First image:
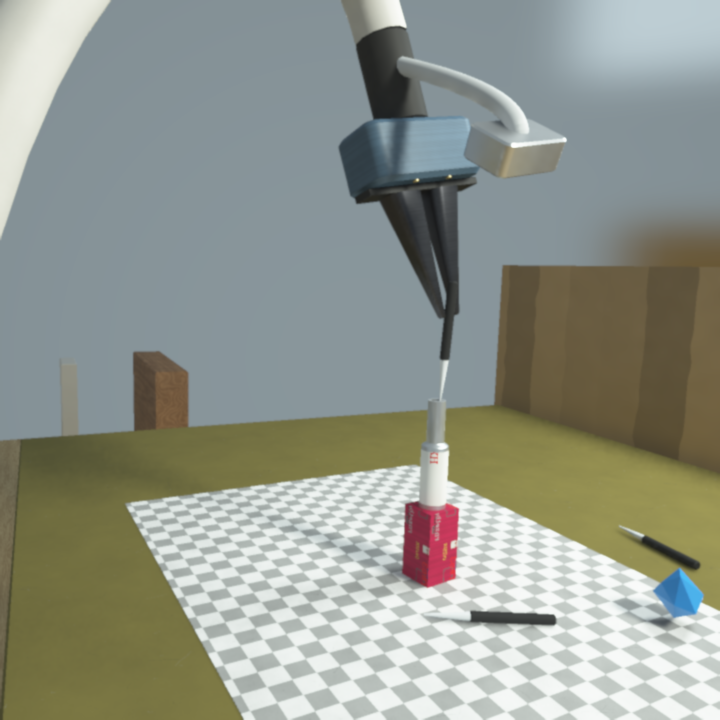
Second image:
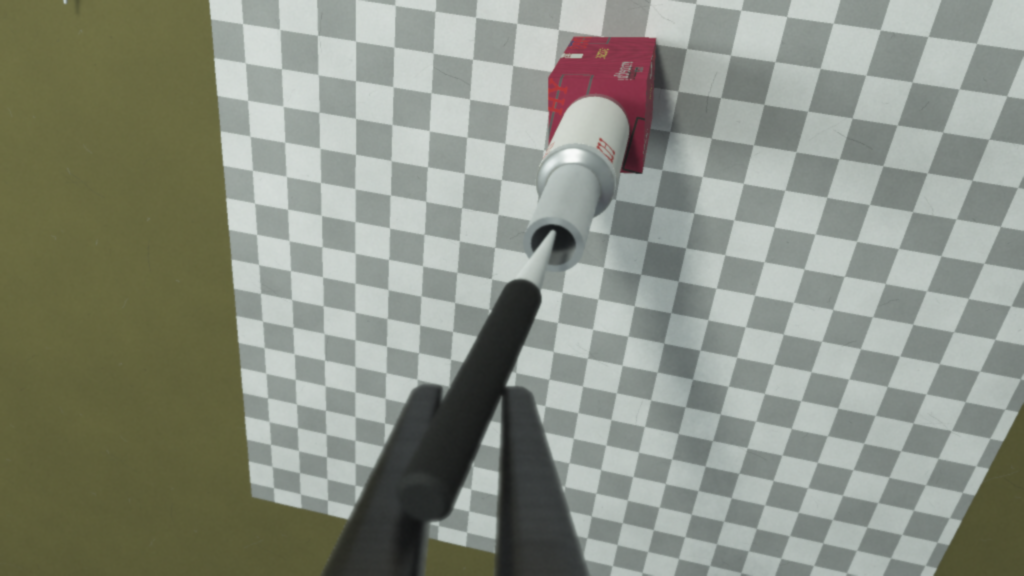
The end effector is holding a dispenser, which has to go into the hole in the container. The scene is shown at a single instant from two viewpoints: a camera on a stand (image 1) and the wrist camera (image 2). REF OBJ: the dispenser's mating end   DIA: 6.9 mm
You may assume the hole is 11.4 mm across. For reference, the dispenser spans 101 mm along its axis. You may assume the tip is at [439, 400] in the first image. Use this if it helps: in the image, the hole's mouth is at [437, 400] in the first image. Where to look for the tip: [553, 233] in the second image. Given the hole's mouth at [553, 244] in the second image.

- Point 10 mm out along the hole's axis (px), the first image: [437, 388]
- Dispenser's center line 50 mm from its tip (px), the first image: [446, 342]
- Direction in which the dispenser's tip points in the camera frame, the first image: [-0.09, 0.98, 0.17]
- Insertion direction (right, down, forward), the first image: [-0.03, 0.99, 0.13]
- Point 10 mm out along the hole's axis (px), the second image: [546, 263]
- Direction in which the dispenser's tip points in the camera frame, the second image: [0.22, -0.42, 0.88]
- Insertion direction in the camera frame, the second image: [0.20, -0.47, 0.86]
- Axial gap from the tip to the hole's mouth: 0 mm
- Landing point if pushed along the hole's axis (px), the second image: [553, 232]
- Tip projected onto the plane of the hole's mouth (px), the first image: [439, 400]

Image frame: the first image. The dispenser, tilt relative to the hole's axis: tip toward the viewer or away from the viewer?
Away

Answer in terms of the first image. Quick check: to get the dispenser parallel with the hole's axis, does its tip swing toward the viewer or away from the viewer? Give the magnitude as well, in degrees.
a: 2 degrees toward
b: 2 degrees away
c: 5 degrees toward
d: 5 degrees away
a

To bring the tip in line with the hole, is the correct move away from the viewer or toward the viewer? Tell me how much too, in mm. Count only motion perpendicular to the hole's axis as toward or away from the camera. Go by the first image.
Away, 2 mm

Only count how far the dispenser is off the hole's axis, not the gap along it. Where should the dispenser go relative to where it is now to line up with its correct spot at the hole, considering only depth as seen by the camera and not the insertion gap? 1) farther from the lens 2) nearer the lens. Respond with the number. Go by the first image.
1

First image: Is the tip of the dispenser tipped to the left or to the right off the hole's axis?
Left

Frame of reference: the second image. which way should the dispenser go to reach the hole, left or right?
right

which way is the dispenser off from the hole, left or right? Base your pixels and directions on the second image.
left

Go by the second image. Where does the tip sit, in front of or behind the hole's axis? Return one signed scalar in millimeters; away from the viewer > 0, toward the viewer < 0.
-3
